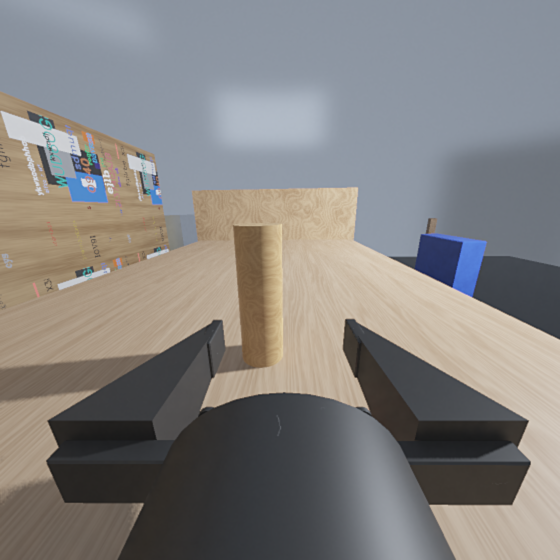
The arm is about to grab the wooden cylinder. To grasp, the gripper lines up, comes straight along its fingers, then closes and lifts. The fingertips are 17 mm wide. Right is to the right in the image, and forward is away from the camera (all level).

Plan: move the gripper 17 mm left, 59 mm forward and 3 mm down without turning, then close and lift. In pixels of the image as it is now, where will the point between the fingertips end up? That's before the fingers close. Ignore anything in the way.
[262, 299]

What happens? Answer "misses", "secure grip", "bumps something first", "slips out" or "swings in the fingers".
secure grip
